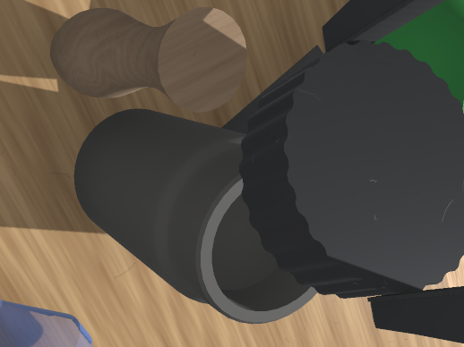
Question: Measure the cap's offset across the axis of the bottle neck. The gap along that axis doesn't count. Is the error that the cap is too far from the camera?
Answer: No

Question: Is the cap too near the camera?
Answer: Yes

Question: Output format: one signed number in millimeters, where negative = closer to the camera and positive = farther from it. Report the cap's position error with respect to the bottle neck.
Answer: -9

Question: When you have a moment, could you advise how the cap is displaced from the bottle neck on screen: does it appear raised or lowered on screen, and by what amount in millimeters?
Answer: Raised, 22 mm

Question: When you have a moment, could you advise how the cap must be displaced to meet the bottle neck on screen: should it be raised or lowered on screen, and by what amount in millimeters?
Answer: Lowered, 22 mm

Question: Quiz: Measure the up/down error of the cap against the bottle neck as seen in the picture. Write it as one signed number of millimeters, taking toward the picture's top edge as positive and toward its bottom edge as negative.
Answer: +22 mm

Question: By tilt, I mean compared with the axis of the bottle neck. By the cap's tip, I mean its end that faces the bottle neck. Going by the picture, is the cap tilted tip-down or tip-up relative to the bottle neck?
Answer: tip-down
